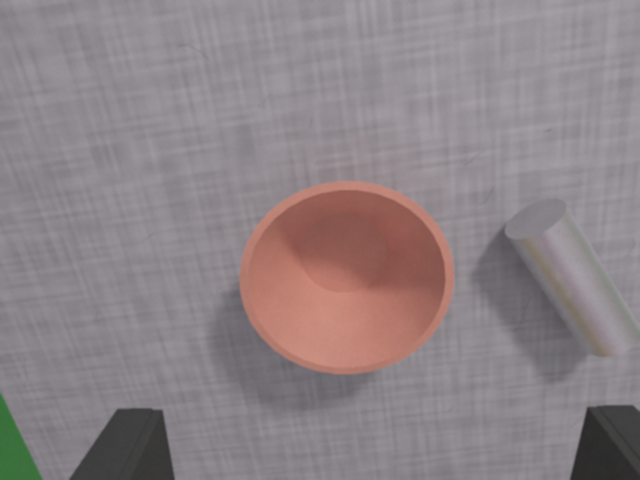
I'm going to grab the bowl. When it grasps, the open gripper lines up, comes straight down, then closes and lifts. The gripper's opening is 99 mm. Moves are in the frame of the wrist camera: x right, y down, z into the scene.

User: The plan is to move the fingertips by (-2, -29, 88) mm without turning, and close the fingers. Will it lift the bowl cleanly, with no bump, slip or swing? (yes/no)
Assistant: yes
